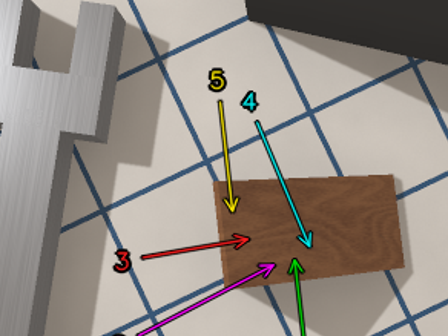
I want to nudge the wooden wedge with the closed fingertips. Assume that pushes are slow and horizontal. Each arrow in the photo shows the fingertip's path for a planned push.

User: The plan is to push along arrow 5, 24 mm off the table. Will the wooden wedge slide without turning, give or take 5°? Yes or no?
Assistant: No
